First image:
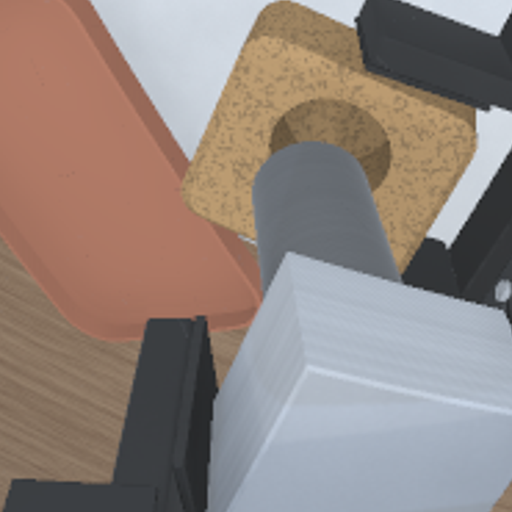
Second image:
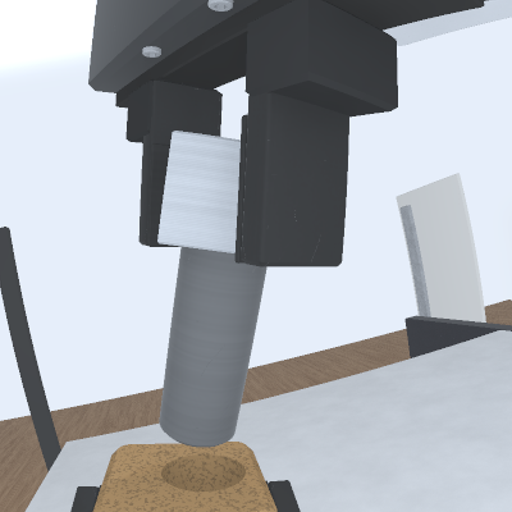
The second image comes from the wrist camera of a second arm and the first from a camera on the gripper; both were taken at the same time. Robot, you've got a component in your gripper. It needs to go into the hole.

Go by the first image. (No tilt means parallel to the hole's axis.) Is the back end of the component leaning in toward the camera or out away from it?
toward
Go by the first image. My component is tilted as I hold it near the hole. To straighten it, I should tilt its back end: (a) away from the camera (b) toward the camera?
a
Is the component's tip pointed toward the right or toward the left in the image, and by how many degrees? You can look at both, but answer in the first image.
Toward the left, 13°
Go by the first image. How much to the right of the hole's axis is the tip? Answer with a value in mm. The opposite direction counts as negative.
-2.3
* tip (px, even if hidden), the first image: (309, 189)
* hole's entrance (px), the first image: (329, 153)
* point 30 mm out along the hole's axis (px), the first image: (310, 241)
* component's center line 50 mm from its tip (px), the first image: (348, 359)
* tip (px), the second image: (196, 428)
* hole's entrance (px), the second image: (203, 471)
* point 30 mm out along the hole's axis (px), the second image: (201, 371)
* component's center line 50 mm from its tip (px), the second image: (224, 252)
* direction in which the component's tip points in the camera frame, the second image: [-0.14, 0.94, 0.30]
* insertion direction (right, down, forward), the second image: [0.02, 0.99, 0.12]
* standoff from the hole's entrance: 12.7 mm
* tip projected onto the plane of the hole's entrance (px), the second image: (197, 468)
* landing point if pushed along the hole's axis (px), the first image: (317, 155)
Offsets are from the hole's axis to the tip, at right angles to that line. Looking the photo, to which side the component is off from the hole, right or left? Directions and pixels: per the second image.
Left
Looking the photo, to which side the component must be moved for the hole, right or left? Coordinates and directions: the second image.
Right
